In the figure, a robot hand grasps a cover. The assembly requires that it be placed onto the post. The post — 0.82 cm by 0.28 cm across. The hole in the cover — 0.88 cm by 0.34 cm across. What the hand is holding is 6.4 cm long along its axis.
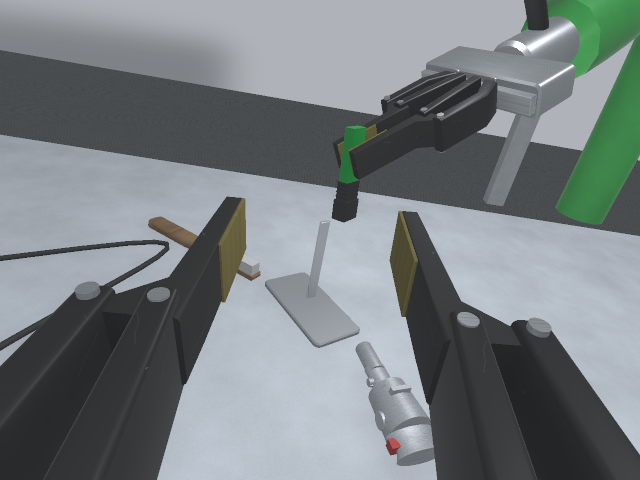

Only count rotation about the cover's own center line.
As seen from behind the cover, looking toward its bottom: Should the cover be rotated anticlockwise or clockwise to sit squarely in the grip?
Clockwise

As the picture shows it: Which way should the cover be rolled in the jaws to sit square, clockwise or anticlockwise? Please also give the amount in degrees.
Clockwise, 21 deg
